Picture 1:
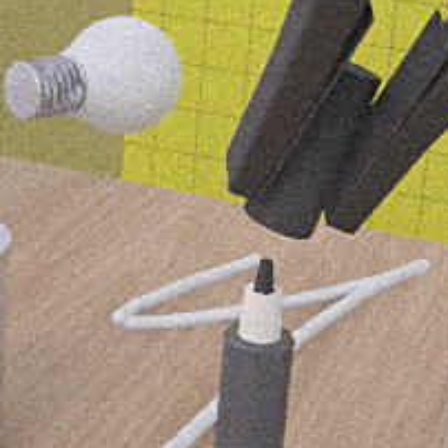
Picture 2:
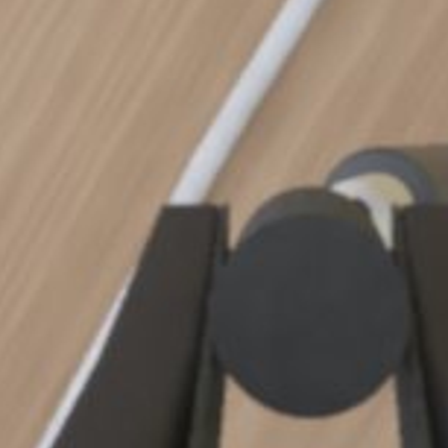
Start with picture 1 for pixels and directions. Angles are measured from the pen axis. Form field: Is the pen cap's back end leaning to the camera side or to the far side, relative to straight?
The back end leans 4° to the far side.
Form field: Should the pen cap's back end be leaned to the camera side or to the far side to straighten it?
The back end should be leaned 4° to the camera side.
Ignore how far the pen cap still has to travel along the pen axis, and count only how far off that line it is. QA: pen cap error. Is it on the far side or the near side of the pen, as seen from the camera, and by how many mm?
Near side, 2.7 mm
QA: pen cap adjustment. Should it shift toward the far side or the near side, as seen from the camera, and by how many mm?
Far side, 2.7 mm
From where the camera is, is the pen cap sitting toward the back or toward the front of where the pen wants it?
front
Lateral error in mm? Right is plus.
1.1 mm
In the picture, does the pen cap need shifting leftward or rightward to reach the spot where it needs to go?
It needs shifting leftward.
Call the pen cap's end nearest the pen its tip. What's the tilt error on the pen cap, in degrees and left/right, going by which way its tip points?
18° left
